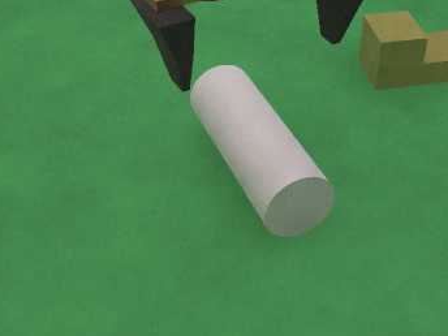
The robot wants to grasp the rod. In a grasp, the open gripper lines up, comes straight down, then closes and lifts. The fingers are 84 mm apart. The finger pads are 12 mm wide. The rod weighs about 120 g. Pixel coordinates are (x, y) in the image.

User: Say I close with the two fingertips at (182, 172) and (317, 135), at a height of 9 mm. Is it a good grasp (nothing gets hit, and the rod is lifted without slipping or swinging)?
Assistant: Yes
